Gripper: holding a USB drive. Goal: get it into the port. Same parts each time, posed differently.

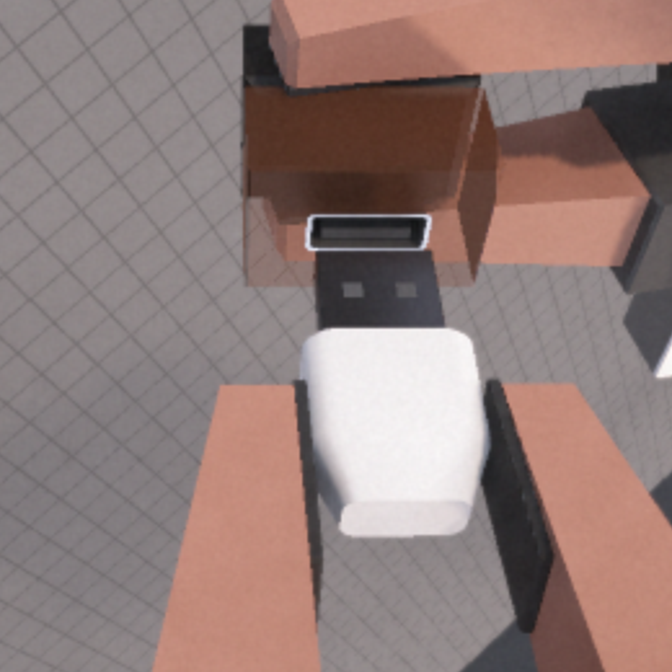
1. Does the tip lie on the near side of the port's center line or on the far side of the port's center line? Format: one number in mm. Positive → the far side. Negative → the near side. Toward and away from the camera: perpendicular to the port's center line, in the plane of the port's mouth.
0
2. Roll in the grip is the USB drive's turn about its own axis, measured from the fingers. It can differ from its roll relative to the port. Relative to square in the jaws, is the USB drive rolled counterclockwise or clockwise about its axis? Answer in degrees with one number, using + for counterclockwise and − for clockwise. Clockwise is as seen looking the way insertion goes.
0.0
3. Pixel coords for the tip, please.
(371, 262)
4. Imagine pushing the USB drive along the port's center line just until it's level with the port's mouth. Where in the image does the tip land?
(367, 232)
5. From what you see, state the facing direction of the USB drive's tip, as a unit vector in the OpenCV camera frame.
[-0.02, -0.73, 0.69]

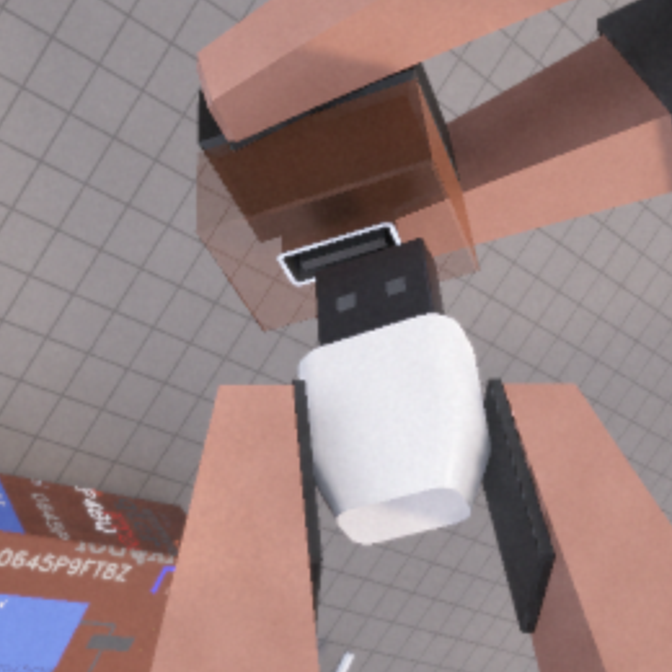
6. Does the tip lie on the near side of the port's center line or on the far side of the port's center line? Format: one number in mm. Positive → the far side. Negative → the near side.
-2
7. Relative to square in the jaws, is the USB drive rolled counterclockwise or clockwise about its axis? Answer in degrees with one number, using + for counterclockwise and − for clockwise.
27.6
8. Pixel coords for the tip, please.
(374, 266)
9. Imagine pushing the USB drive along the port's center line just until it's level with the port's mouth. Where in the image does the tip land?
(370, 238)
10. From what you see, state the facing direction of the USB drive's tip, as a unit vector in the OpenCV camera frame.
[-0.01, -0.70, 0.71]

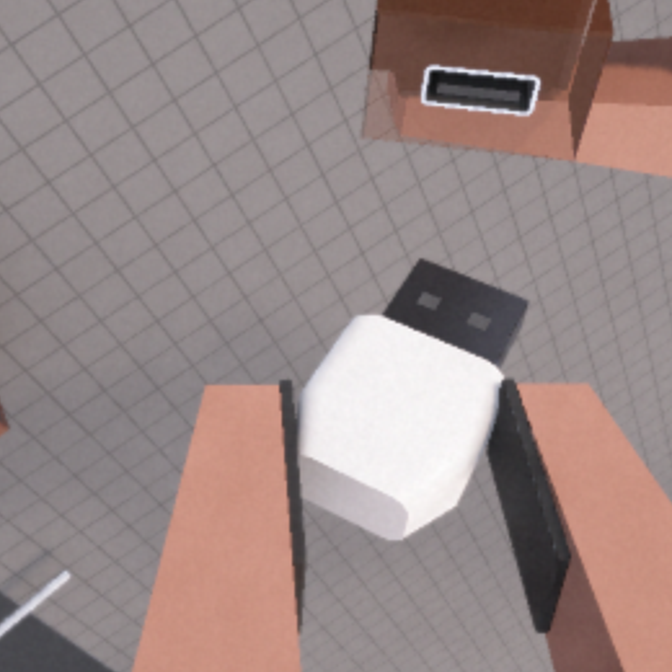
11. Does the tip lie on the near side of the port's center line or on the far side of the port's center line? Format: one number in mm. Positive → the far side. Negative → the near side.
6
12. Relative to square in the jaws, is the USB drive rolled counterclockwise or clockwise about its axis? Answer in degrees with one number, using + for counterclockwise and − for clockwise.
-1.5
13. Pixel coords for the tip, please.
(470, 292)
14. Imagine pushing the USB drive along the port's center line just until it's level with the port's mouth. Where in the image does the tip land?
(471, 132)
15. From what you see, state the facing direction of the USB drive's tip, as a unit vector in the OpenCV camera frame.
[0.49, -0.56, 0.66]

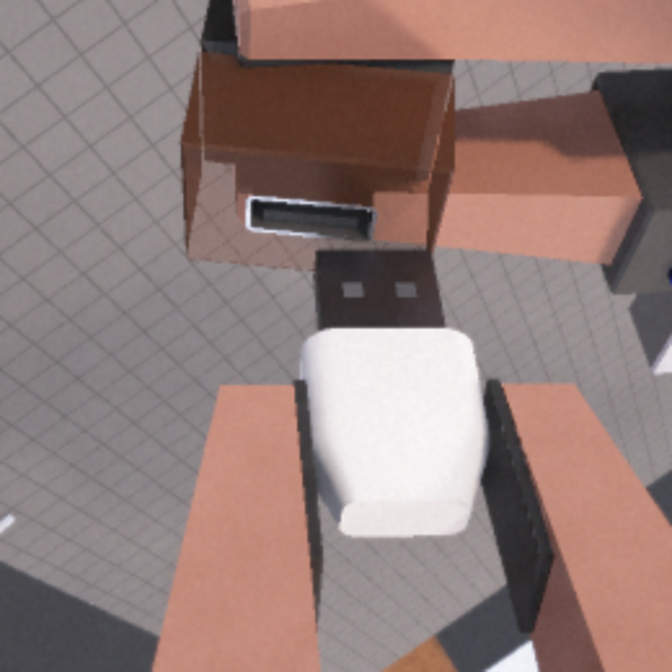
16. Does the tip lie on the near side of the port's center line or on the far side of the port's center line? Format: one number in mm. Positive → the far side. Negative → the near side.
5
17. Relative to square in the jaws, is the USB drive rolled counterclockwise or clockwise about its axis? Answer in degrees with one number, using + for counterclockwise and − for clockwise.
0.0
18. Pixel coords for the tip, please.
(371, 262)
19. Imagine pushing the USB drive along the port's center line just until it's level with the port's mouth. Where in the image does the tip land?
(372, 254)
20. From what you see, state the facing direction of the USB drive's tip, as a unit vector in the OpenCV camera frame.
[-0.02, -0.73, 0.69]

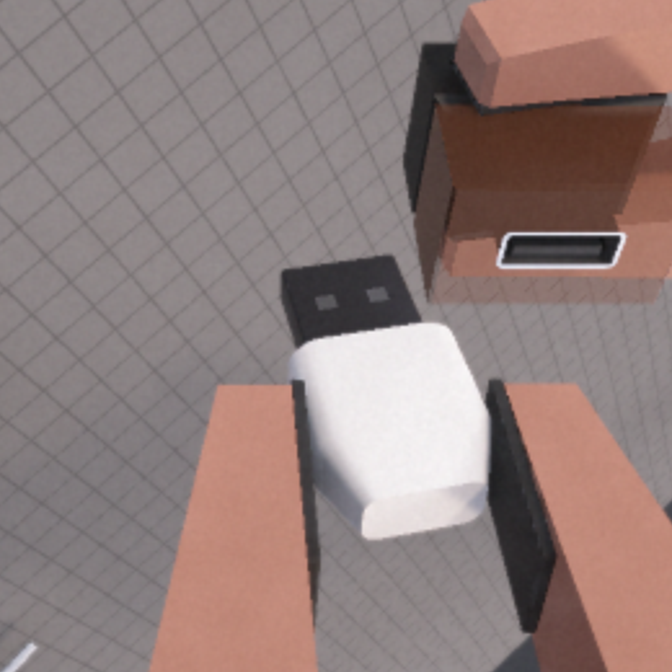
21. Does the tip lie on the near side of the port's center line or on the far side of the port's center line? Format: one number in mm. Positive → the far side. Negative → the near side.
-6
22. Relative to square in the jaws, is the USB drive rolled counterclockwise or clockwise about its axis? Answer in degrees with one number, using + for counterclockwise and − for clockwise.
1.4
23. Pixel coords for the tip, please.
(336, 275)
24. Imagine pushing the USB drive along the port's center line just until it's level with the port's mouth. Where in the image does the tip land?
(333, 252)
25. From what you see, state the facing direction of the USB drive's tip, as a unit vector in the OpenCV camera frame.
[-0.20, -0.65, 0.73]

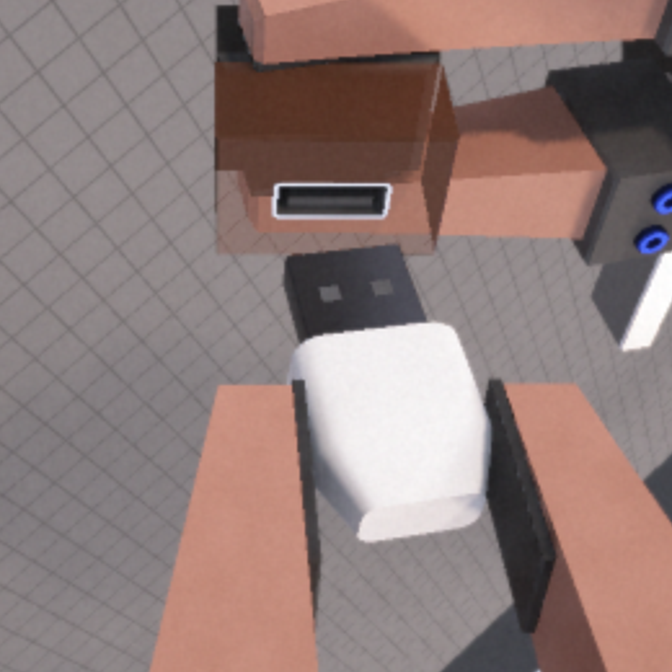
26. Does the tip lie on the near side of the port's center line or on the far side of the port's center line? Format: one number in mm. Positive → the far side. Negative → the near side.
-2
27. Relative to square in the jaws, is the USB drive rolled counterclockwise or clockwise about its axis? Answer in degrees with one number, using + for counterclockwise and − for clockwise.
-1.5
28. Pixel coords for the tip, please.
(340, 262)
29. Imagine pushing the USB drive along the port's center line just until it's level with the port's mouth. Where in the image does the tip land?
(332, 185)
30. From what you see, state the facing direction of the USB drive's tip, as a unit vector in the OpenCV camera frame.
[-0.19, -0.73, 0.66]

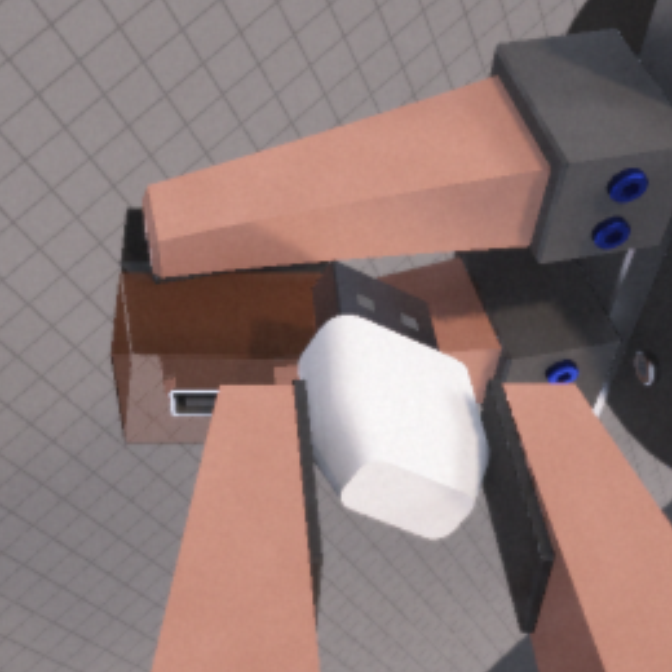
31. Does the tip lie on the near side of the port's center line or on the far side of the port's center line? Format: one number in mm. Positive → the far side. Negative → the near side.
-21
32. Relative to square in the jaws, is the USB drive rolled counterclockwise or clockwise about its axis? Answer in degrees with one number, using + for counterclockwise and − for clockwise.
-27.7
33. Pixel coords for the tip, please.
(369, 295)
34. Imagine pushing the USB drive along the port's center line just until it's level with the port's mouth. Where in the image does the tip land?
(368, 286)
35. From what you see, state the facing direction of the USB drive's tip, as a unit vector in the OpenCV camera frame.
[-0.02, -0.54, 0.84]
